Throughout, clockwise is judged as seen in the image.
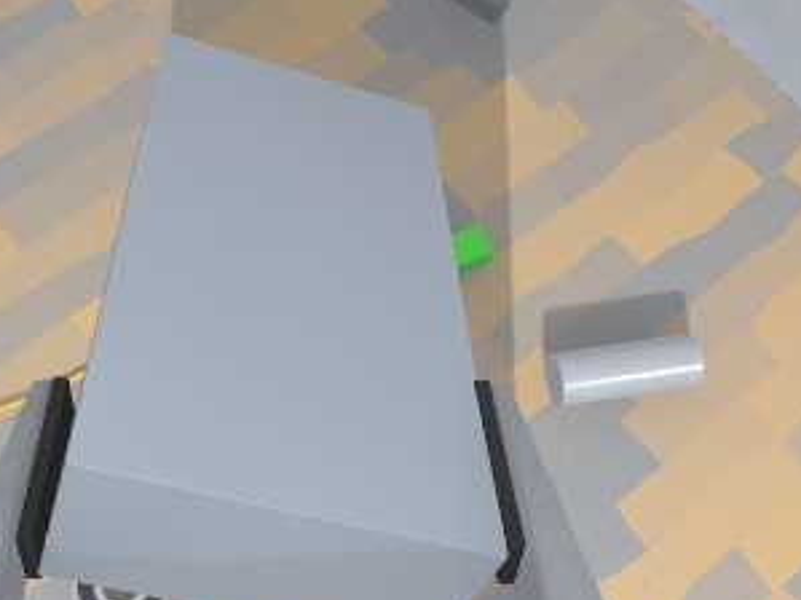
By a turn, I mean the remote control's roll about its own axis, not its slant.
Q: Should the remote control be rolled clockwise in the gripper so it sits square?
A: no

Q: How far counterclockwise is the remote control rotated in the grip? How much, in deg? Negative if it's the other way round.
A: -16.8
